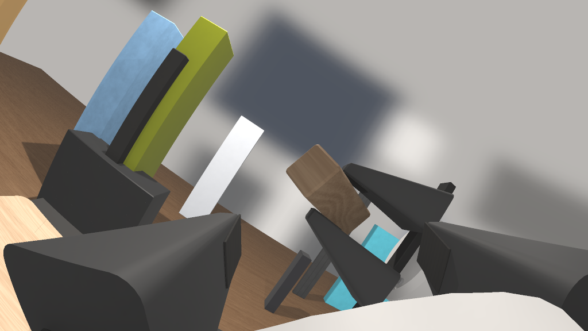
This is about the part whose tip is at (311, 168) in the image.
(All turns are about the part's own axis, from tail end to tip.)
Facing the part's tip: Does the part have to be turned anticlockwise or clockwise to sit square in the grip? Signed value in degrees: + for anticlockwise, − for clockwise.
15
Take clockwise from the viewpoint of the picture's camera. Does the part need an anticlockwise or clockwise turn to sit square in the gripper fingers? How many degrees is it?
15 degrees anticlockwise
